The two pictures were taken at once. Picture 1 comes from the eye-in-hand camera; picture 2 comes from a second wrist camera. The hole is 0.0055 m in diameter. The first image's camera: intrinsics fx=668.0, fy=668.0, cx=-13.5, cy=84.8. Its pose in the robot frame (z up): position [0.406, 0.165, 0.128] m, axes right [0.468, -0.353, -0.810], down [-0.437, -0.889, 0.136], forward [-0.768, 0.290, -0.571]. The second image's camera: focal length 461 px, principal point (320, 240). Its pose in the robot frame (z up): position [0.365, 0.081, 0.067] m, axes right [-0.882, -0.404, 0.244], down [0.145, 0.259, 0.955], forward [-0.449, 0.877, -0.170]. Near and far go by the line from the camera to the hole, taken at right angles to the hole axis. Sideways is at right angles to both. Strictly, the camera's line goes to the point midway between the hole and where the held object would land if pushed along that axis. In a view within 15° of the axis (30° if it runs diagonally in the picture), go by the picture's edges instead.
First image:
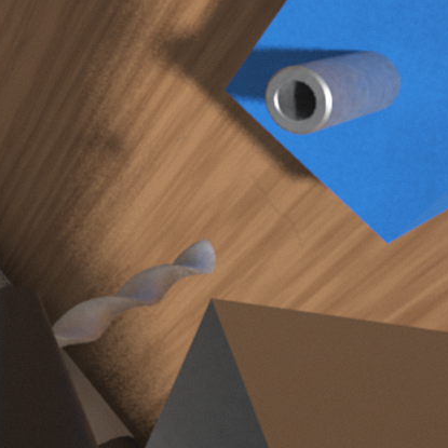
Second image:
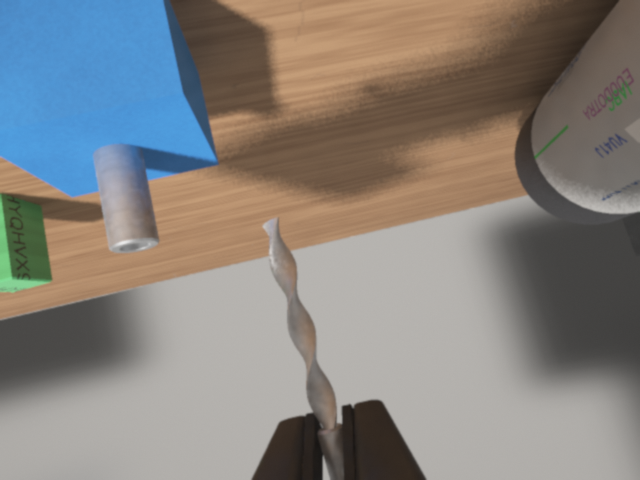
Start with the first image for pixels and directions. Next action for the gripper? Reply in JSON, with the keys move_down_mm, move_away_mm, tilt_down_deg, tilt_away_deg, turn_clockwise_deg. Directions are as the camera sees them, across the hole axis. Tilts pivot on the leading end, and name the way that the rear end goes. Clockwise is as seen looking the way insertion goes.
{"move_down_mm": -15.5, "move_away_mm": -22.4, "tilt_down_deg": -3, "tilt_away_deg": -1, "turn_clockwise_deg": 0}
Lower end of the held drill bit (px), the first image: (209, 254)
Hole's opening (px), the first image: (295, 100)
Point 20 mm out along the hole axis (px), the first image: (201, 126)
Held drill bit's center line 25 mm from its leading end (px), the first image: (90, 319)
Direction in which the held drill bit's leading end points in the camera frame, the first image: [0.80, -0.20, 0.57]
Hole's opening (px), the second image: (135, 247)
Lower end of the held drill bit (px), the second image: (270, 222)
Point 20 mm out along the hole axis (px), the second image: (154, 349)
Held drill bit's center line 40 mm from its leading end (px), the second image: (333, 439)
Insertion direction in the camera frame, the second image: [-0.24, -0.95, 0.17]
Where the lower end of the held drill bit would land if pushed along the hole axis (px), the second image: (267, 209)
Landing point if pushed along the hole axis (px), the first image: (219, 249)
